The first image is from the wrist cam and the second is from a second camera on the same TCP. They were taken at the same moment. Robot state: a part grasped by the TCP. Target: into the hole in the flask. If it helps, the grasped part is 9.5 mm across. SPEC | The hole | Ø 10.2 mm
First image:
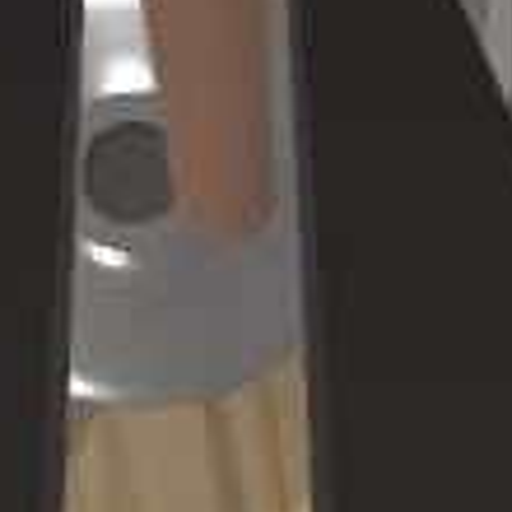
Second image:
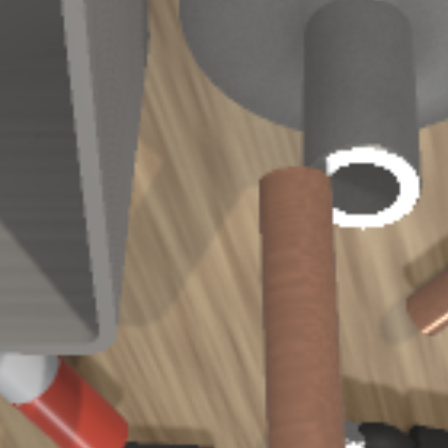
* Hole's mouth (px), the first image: (133, 172)
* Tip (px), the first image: (224, 199)
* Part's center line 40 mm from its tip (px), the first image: (209, 46)
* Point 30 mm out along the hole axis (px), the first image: (125, 165)
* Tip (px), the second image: (294, 183)
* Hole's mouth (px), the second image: (361, 189)
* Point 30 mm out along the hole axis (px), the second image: (365, 370)
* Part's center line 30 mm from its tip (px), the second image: (304, 402)
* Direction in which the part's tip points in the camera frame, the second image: [-0.04, -0.96, 0.26]
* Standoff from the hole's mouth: 1.6 mm
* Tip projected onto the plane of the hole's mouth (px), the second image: (295, 174)
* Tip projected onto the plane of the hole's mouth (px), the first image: (224, 199)

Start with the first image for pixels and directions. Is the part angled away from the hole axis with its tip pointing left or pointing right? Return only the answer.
Right

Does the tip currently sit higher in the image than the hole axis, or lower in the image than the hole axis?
Lower

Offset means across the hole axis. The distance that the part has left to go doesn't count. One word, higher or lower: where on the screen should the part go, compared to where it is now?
higher

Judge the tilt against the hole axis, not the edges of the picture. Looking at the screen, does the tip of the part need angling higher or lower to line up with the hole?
Higher

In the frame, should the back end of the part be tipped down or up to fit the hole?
down
